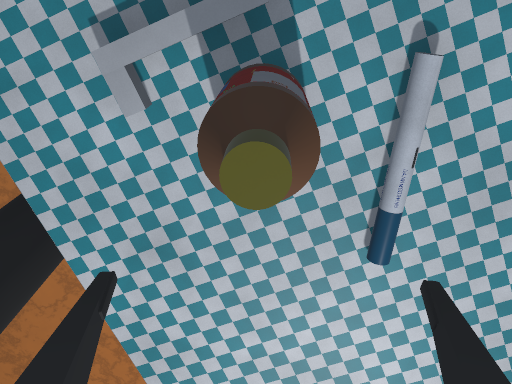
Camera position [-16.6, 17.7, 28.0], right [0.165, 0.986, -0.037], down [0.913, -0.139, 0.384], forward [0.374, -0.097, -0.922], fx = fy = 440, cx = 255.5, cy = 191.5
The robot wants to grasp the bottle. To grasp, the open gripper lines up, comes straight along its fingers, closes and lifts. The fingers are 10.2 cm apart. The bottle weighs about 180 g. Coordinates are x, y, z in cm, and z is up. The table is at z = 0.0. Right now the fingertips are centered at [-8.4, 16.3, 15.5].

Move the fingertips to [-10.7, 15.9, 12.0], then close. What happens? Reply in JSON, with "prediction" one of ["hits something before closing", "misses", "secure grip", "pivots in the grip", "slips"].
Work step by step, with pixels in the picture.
Open fingertips: [121, 174] and [381, 180]
Their height above the table: 12.0 cm
Way in: clear.
The fingers overlap it by 0.4 cm from their tips.
Width at the pads: 2.7 cm
Once gripped, the pads press on it head-on.
Weight: about 180 g
Center of mass: [260, 129]
The pads can hold that.
Answer: {"prediction": "secure grip"}

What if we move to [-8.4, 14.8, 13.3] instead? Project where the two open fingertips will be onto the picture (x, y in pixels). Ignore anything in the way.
[100, 247] and [365, 254]

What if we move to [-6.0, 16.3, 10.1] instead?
[168, 252] and [386, 258]

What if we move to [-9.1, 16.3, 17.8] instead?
[82, 296] and [445, 307]
